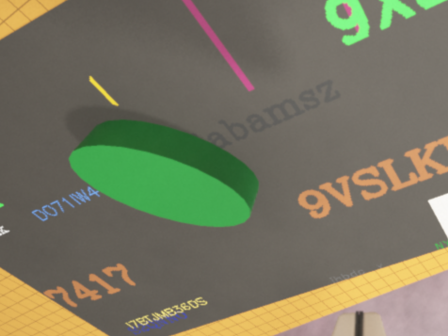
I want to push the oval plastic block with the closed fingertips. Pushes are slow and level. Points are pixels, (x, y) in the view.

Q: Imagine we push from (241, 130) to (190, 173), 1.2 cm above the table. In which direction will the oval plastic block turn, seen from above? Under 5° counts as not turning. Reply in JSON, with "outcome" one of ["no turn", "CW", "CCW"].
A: {"outcome": "CW"}
